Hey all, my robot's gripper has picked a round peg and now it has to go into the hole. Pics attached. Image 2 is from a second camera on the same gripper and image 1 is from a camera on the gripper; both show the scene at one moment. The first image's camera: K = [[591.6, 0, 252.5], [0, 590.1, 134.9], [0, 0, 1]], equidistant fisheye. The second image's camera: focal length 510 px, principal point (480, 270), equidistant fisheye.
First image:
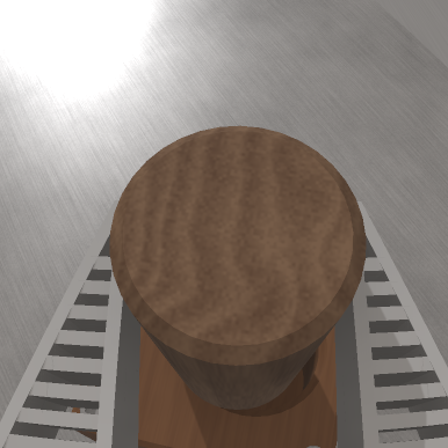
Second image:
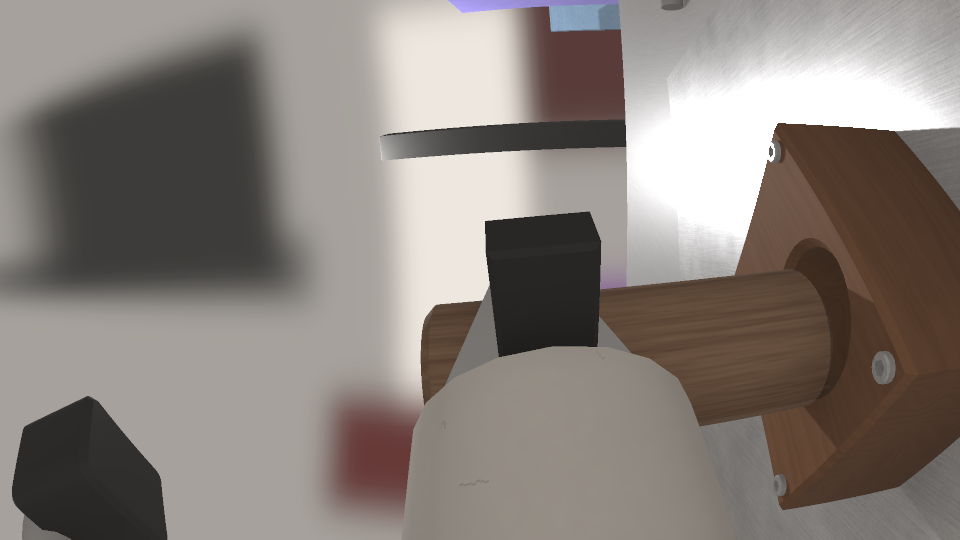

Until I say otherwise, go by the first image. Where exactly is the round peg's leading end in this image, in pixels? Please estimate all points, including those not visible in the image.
(237, 348)
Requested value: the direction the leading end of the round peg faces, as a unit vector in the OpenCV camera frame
[-0.02, 0.51, 0.86]
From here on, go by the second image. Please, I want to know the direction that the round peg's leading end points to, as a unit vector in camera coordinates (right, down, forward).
[0.99, -0.09, -0.06]
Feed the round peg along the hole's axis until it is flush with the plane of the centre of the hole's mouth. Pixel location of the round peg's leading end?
(805, 336)
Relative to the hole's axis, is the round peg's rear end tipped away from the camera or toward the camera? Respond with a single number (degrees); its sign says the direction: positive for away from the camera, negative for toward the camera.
-4
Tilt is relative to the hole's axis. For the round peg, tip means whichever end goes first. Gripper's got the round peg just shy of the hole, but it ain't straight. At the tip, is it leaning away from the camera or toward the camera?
Away
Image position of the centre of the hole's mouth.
(809, 318)
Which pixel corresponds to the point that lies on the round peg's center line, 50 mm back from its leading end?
(594, 365)
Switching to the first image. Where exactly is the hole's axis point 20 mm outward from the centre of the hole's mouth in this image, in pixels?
(258, 323)
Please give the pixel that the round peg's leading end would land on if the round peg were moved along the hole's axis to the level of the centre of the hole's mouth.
(237, 350)
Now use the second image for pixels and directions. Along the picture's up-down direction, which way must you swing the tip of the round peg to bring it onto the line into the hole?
Downward
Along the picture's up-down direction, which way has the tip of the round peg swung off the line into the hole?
Upward
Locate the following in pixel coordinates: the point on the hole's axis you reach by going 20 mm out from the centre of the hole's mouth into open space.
(732, 323)
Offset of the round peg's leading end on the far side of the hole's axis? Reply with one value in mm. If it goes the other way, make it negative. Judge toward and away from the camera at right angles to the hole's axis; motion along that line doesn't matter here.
3
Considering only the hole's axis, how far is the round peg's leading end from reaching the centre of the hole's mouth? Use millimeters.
2 mm
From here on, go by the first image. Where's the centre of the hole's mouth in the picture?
(256, 347)
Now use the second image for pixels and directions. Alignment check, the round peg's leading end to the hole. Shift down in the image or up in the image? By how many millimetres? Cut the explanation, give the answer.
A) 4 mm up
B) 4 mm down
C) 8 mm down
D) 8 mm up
A
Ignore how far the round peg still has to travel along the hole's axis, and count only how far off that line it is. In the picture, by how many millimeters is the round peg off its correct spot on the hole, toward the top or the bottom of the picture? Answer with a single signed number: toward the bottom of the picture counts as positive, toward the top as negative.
+4 mm
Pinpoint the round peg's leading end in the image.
(799, 337)
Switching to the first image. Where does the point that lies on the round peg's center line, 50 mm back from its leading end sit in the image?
(237, 300)
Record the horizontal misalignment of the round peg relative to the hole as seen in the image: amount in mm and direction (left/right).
5 mm left
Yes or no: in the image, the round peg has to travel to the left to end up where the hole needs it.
No
